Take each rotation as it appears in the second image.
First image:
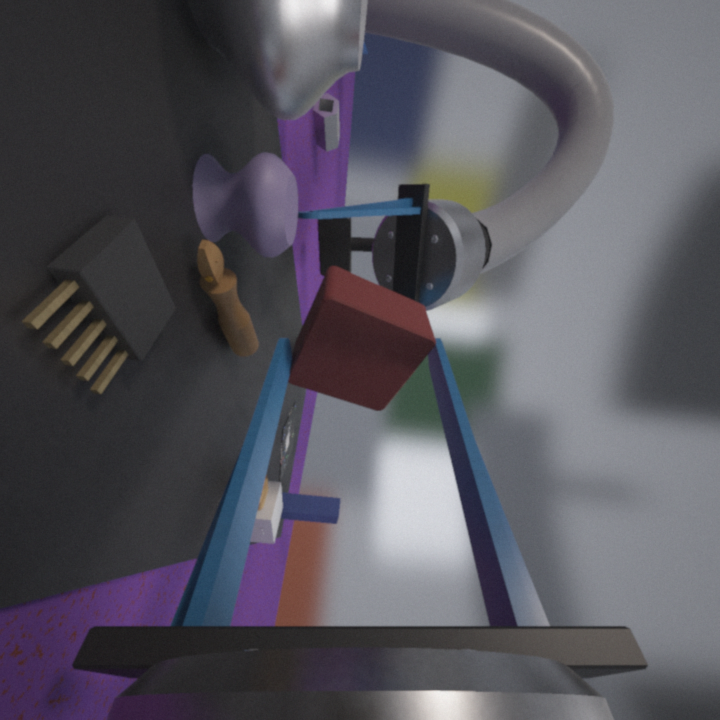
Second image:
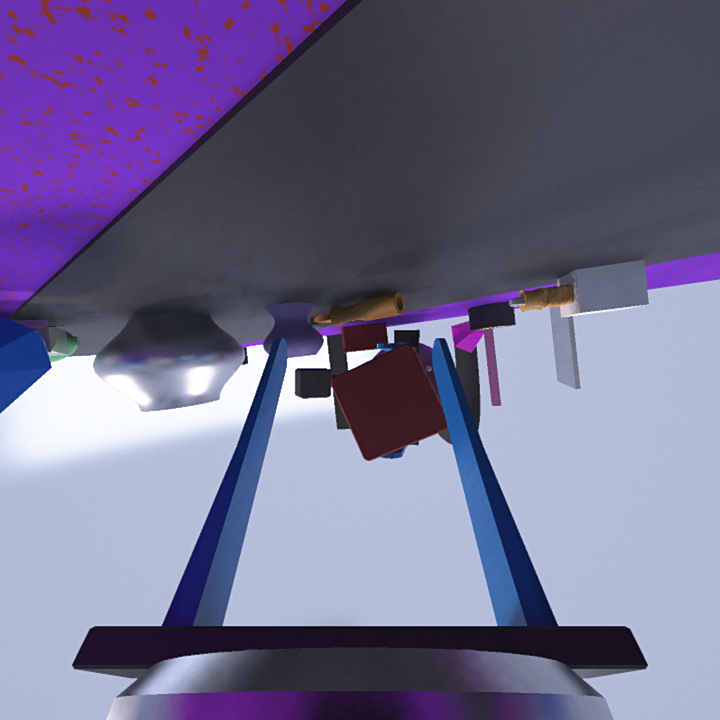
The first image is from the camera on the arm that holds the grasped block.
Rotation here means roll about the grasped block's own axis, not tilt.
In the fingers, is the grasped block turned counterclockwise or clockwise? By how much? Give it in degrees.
25.8° counterclockwise
